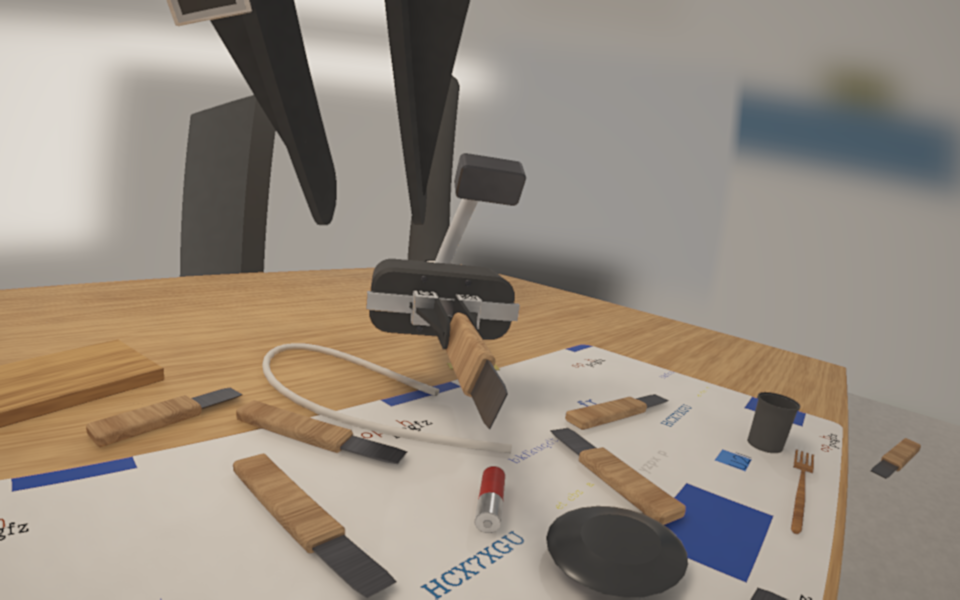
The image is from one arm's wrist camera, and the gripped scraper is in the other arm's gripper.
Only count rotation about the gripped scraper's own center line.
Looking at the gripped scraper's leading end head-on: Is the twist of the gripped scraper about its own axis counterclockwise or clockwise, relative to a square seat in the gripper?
Clockwise

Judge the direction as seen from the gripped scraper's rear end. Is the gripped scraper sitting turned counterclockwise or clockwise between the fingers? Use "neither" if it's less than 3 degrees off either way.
Counterclockwise

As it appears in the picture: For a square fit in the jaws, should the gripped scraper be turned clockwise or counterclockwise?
Counterclockwise

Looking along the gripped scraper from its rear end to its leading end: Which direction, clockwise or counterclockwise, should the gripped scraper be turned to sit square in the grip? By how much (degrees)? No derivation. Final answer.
18 degrees clockwise
